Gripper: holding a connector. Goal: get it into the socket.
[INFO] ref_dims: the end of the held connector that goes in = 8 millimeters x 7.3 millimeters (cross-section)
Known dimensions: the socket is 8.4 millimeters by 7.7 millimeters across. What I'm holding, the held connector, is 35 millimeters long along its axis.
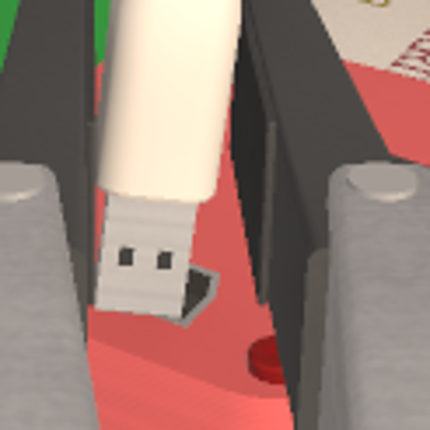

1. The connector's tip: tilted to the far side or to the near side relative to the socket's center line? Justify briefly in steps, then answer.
If it were straight, the connector would be seen about 54° from end-on
It's seen about 65° from end-on
Its rear end leans 65 - 54 = 11° to the far side, so its tip points to the near side
So: Near side
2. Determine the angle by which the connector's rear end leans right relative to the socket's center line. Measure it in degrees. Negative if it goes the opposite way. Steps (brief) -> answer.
Tip at [136, 297]
20 mm back along its center line: [163, 96]
If it were straight, that would be at [135, 112]
The difference has a component of 27.5 px right
At about 11.25 px/mm, that's 27.5 / 11.25 = 2.4 mm
Its rear end leans asin(2.4 / 20) = 7° that way, so its tip points left
So: 7
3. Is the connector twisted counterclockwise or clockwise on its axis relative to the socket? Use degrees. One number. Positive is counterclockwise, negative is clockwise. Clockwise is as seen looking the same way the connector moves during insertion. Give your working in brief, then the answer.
Across its tip, its midline runs from [93, 293] to [178, 302]
Matched to the socket, that would run from [100, 284] to [172, 311]
So it's rolled about 33° counterclockwise
So: 33
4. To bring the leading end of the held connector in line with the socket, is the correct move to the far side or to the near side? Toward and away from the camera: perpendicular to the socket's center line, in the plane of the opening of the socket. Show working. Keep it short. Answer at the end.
Tip at [136, 297], socket at [165, 286]
Gap along the axis ≈ 2.1 mm
Pushed straight in, it lands at [136, 316]
Its miss has a component of 30.1 px to the near side
Scale that way ≈ 6.18 px/mm
Offset = 30.1 / 6.18 = 4.9 mm
So: Far side
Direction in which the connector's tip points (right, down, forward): [-0.11, 0.94, 0.32]
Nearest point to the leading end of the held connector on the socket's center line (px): [165, 268]
